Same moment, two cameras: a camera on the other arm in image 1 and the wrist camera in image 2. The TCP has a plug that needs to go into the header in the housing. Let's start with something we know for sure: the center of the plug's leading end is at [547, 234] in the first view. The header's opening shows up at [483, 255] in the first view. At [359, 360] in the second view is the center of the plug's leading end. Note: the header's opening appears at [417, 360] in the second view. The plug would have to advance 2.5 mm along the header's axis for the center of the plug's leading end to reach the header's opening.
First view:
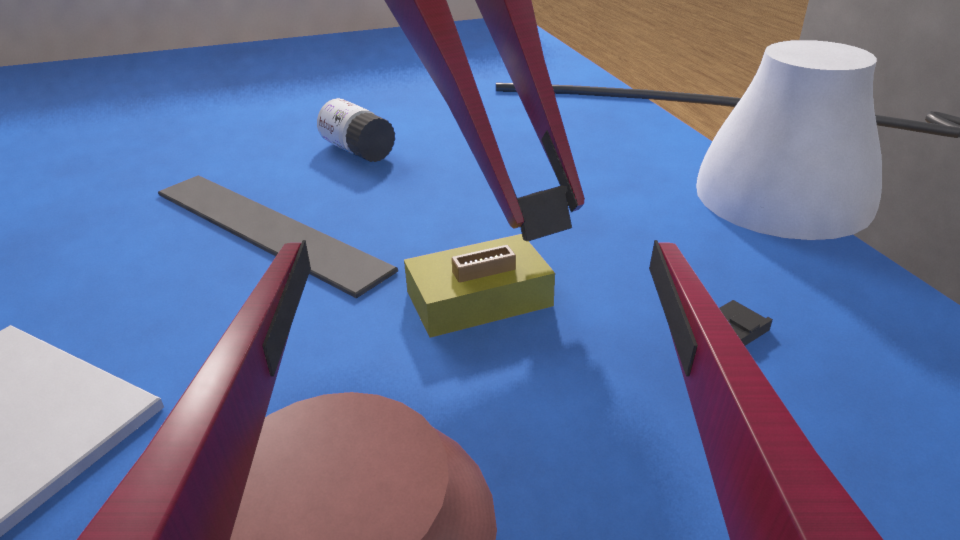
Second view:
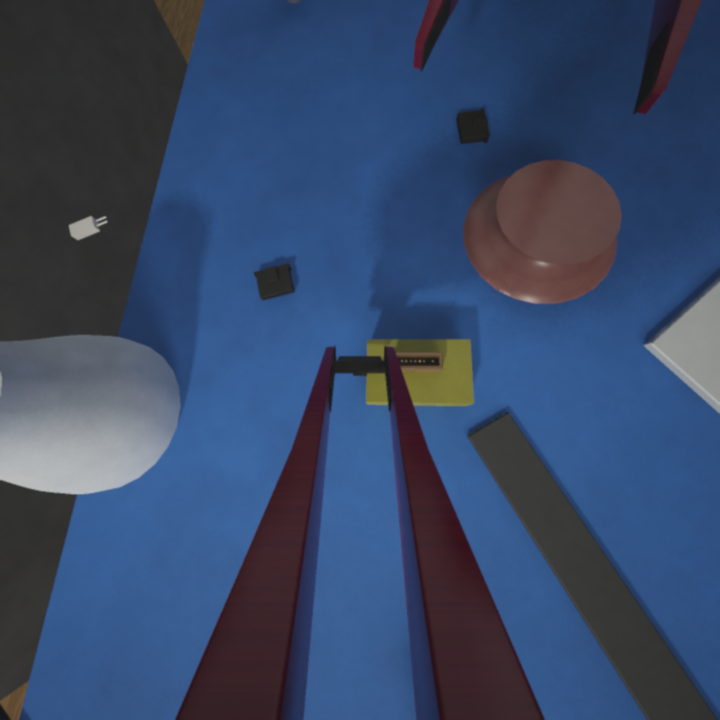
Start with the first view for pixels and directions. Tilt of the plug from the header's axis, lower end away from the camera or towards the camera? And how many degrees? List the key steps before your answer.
Lower end at [547, 234]
10 mm back along its center line: [542, 208]
If it were straight, that would be at [548, 211]
The difference has a component of 4.2 px away from the camera
At about 1.32 px/mm, that's 4.2 / 1.32 = 3.2 mm
Its upper end leans asin(3.2 / 10) = 19° that way, so its lower end points towards the camera
Answer: 19° towards

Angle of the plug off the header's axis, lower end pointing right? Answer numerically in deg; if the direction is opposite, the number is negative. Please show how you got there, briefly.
Lower end at [547, 234]
10 mm back along its center line: [542, 208]
If it were straight, that would be at [548, 211]
The difference has a component of 5.9 px left
At about 2.71 px/mm, that's 5.9 / 2.71 = 2.2 mm
Its upper end leans asin(2.2 / 10) = 13° that way, so its lower end points right
Answer: 13

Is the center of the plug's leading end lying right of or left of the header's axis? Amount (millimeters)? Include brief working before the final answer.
Lower end at [547, 234], header at [483, 255]
Gap along the axis ≈ 2.5 mm
Pushed straight in, it lands at [547, 240]
Its miss has a component of 63.8 px right
Scale that way ≈ 2.69 px/mm
Offset = 63.8 / 2.69 = 23.7 mm
Answer: 23.7 mm right

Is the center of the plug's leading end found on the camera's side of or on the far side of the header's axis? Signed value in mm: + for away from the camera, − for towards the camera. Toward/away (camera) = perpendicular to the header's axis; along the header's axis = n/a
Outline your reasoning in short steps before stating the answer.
The first view: lower end at [547, 234], header at [483, 255]
The second view: lower end at [359, 360], header at [417, 360]
Let g be the gap along the axis, d the offset away from the first view's camera, and s the offset to the right in the first view
s ≈ 23.8 mm
In the first view it looks 7.4 mm out along the axis: 0.84 g + 0.54 d - 0.03 s = 7.4
In the second view it looks -11.4 mm out along the axis: 0.24 g - 0.97 d - 0.05 s = -11.4
Solving: g = 2.5 mm, d = 11.1 mm
Answer: 11.1
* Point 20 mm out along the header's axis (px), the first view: [482, 207]
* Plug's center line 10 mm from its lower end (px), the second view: [359, 364]
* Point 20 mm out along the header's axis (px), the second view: [423, 349]
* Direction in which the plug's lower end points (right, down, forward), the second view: [0.00, -0.17, 0.99]
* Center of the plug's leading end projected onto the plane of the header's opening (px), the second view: [360, 361]

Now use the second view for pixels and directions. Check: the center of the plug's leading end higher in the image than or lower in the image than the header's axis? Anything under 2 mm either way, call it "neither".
neither
